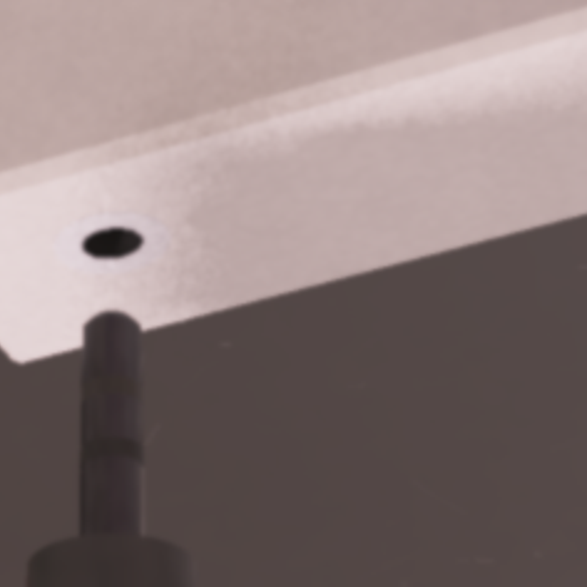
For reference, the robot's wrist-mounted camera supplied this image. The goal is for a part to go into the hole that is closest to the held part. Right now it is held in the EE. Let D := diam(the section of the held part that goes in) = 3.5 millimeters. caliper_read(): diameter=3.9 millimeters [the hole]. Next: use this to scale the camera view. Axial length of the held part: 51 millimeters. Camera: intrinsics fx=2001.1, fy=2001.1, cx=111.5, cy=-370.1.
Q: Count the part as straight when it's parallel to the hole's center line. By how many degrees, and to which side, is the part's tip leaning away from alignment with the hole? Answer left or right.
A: 5 degrees, right

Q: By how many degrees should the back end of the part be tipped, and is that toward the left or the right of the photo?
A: 5°, toward the right.

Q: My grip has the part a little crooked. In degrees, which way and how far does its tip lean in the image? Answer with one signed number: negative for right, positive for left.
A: -5°

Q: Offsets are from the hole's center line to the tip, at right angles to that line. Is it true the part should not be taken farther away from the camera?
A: No

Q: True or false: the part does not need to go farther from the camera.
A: False

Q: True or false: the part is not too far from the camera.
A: True
